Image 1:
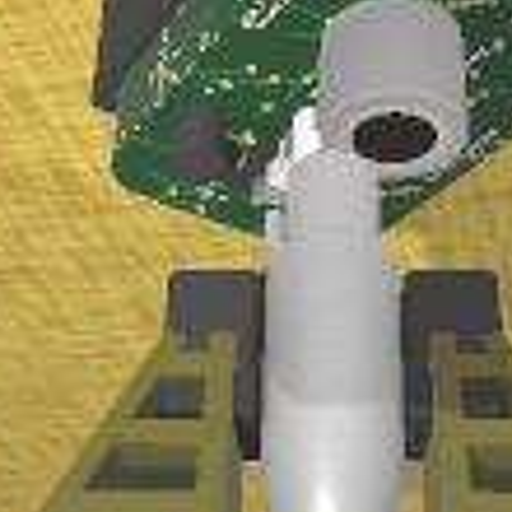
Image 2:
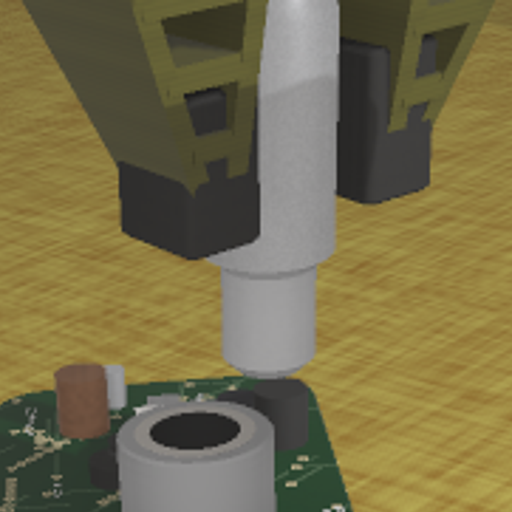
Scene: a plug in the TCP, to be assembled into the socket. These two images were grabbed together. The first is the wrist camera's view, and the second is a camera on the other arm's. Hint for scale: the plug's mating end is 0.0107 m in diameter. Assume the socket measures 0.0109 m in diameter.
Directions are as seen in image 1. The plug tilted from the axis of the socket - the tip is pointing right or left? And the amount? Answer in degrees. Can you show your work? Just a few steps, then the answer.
Tip at [332, 166]
30 mm back along its center line: [332, 398]
If it were straight, that would be at [332, 401]
The difference has a component of 0.6 px right
At about 9.5 px/mm, that's 0.6 / 9.5 = 0.1 mm
Its tail end leans asin(0.1 / 30) = 0° that way
Final answer: 0°
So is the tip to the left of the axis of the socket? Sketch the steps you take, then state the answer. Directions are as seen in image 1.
Tip at [332, 166], socket at [393, 138]
Gap along the axis ≈ 7.3 mm
Pushed straight in, it lands at [332, 116]
Its miss has a component of 60.6 px left
Scale that way ≈ 8.11 px/mm
Offset = 60.6 / 8.11 = 7.5 mm
Final answer: yes
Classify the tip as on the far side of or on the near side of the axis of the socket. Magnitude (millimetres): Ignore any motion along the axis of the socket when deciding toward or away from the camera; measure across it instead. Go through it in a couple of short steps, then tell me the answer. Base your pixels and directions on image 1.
Image 1: tip at [332, 166], socket at [393, 138]
Image 2: tip at [268, 365], socket at [194, 430]
Let g be the gap along the axis, d the offset away from image 1's camera, and s the offset to the right in image 1
s ≈ -7.5 mm
In image 1 it looks 2.9 mm out along the axis: 0.81 g + 0.58 d + 0.02 s = 2.9
In image 2 it looks 8.9 mm across the axis (right is positive): -0.63 d - 0.78 s = 8.9
Solving: g = 7.2 mm, d = -4.8 mm
Final answer: 4.8 mm to the near side
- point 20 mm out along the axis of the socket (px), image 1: [398, 279]
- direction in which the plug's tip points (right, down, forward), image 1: [0.01, -0.87, 0.49]
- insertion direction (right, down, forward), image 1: [0.01, -0.88, 0.47]
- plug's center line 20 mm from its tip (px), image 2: [268, 196]
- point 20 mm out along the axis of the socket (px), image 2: [187, 267]
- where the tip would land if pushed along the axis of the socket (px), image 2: [269, 423]
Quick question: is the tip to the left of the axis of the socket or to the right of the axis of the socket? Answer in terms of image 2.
right
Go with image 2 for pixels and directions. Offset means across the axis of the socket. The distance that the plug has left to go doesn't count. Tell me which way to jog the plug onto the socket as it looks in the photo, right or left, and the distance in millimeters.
Left, 8.9 millimeters
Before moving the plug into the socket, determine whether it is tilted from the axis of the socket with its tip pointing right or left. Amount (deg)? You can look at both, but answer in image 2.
1° left
